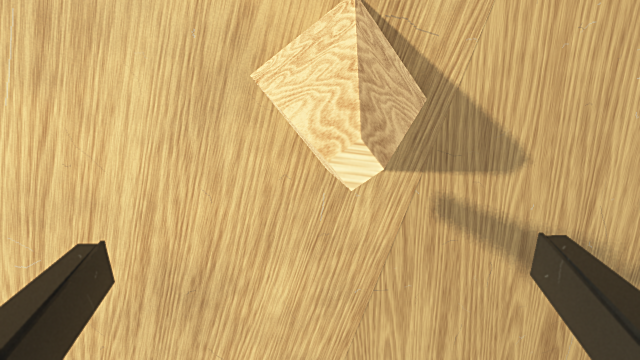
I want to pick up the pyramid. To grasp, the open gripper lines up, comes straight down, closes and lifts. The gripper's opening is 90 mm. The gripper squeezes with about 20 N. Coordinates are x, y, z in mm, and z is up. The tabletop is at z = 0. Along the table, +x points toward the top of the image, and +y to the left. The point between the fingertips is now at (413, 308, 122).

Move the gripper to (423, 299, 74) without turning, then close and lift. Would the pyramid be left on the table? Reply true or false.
false
